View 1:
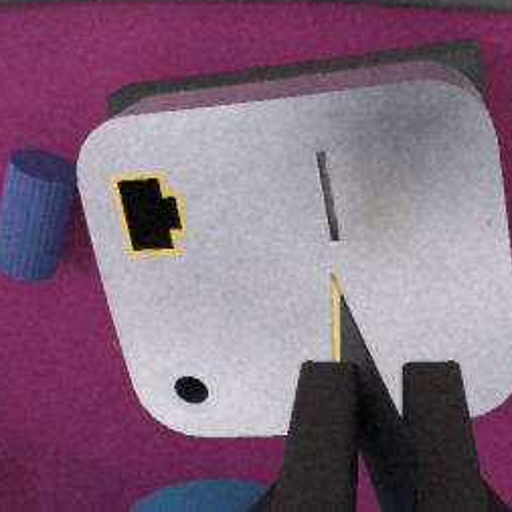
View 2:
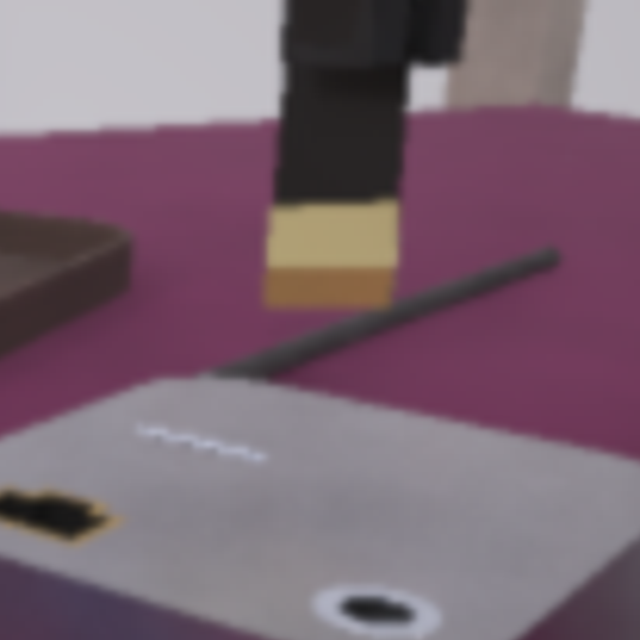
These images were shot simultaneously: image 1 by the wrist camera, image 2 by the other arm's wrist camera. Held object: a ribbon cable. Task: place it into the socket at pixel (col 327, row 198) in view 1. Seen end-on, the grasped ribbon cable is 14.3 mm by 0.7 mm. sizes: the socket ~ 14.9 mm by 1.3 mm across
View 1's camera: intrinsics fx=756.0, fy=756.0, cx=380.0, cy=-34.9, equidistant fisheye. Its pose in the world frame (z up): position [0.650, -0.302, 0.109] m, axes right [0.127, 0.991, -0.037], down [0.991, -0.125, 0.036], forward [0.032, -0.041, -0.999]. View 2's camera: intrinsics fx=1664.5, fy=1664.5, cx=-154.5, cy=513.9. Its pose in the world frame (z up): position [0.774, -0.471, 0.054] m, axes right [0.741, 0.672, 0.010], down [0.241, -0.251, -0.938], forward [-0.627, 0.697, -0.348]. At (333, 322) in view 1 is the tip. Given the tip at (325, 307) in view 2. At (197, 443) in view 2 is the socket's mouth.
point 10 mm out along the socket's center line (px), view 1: (320, 222)
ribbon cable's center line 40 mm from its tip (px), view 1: (387, 462)
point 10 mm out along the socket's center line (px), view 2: (205, 353)
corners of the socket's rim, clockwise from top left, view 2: (135, 430), (141, 428), (263, 456), (257, 459)
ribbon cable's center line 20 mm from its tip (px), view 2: (342, 103)
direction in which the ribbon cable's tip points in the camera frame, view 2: [-0.06, 0.99, 0.08]
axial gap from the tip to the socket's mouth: 16.9 mm
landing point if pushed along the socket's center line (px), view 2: (307, 467)
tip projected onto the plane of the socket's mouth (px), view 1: (343, 271)
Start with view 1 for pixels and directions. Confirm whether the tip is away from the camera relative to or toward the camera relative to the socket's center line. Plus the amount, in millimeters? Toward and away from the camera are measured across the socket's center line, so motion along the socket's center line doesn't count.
away, 11.4 mm
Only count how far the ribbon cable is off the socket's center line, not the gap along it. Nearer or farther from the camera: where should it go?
nearer
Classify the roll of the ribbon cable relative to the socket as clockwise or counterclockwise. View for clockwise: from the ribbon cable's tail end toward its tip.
clockwise
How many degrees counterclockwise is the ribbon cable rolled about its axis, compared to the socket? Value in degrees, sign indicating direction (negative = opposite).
-8
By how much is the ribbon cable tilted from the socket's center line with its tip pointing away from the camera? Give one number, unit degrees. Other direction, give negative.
13
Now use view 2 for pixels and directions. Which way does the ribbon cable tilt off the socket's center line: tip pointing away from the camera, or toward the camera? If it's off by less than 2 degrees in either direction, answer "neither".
toward
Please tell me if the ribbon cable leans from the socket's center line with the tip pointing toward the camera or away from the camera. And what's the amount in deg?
toward, 16 degrees
